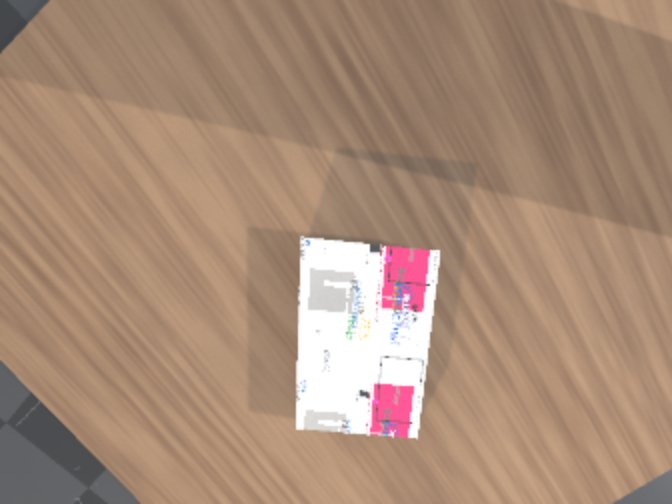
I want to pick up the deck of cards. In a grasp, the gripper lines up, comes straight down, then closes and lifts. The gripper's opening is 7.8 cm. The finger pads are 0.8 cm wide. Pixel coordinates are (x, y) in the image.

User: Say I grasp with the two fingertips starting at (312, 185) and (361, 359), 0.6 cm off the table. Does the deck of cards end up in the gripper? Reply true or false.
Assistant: false
